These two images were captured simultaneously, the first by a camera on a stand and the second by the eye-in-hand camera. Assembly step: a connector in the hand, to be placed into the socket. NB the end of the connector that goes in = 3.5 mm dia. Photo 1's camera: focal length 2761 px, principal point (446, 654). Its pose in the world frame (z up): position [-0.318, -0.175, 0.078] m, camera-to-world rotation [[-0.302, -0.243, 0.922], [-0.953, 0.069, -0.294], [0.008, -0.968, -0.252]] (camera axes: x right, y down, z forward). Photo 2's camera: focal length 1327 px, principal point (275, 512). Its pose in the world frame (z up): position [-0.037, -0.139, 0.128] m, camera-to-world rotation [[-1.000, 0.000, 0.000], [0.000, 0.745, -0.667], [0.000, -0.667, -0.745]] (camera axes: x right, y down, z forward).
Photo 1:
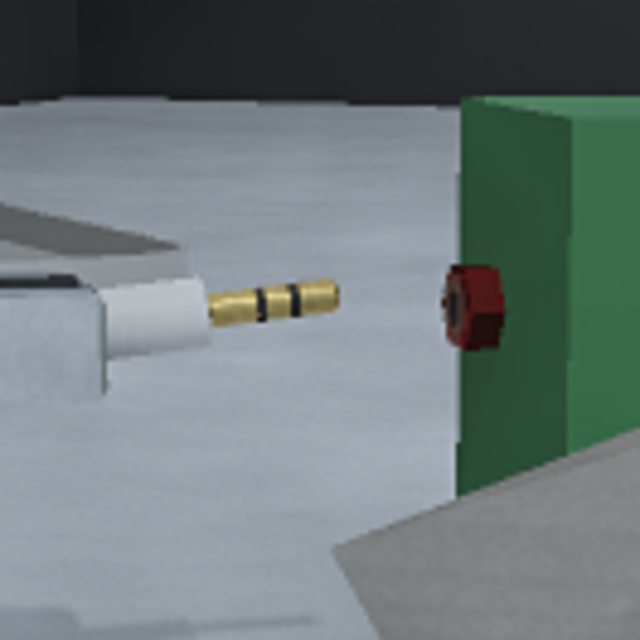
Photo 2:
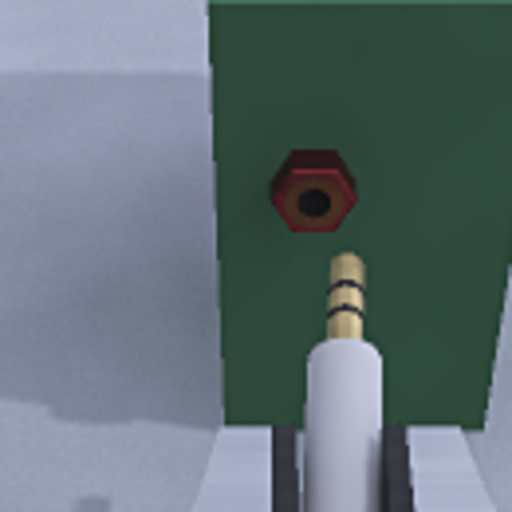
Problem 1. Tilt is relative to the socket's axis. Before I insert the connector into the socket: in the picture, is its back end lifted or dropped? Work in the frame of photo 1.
Dropped
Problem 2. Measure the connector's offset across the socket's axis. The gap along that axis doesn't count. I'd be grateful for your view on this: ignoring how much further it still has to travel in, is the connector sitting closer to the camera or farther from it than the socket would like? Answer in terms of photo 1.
closer
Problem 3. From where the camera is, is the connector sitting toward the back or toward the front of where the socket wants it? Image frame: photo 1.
front
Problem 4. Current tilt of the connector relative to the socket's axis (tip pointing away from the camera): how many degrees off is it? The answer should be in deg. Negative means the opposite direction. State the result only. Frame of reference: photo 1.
-3
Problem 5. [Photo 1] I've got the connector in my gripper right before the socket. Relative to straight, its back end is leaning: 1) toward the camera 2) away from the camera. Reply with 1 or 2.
2
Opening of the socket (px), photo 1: (454, 307)
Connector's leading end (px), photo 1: (337, 294)
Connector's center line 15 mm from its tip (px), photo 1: (193, 313)
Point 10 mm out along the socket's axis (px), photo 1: (362, 310)
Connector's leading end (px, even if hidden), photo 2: (347, 263)
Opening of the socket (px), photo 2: (314, 203)
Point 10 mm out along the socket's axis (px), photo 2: (315, 258)
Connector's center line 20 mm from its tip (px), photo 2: (343, 410)
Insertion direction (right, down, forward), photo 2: [0.00, -0.74, 0.67]
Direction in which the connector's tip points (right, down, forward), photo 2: [0.05, -0.81, 0.59]
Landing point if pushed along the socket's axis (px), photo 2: (342, 186)
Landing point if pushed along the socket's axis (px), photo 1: (463, 290)
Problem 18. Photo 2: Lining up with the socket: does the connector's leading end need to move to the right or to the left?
Left
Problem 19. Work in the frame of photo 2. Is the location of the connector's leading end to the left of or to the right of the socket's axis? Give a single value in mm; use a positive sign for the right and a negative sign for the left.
3
